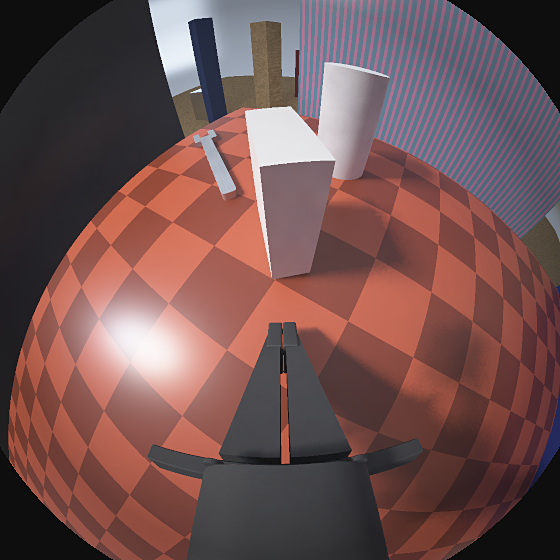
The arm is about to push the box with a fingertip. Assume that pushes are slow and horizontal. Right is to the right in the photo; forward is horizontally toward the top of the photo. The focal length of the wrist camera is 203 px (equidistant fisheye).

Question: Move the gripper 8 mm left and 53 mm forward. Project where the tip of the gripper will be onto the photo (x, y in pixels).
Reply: [270, 255]

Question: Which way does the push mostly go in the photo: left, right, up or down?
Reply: up

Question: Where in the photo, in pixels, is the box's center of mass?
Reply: [280, 194]

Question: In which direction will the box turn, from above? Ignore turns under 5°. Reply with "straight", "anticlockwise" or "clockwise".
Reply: clockwise
